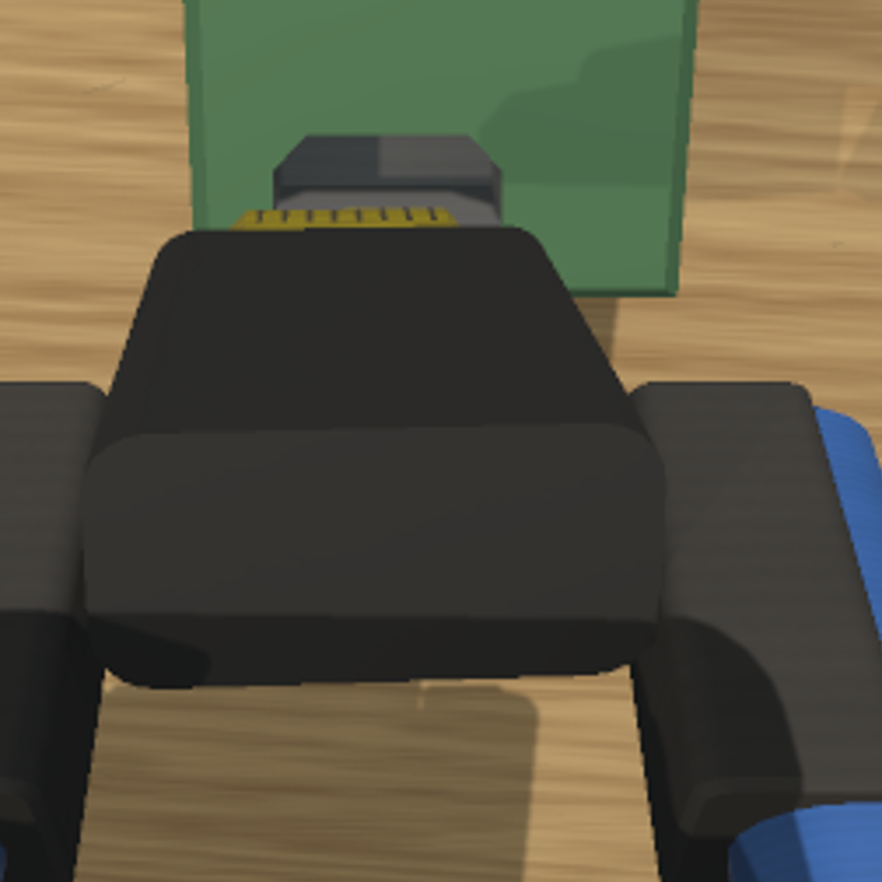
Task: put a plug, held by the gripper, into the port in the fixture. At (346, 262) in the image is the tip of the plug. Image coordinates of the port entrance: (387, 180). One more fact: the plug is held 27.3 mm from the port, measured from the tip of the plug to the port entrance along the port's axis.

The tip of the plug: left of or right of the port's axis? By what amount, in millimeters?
4 mm left
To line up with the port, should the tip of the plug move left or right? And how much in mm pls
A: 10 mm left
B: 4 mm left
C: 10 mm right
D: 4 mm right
D
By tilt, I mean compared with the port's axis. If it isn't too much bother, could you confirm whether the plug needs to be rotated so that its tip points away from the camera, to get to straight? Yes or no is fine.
No
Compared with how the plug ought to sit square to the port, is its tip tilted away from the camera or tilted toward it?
Away from the camera
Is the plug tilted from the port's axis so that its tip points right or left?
left
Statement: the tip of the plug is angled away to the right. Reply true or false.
false
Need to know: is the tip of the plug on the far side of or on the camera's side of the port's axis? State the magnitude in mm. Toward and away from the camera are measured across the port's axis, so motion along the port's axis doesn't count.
2 mm to the camera's side
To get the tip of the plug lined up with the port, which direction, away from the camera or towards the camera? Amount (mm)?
2 mm away
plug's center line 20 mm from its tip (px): (355, 350)
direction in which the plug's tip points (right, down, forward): [-0.05, -0.25, 0.97]
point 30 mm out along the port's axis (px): (390, 294)
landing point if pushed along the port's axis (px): (351, 164)
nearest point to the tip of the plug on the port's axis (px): (390, 281)
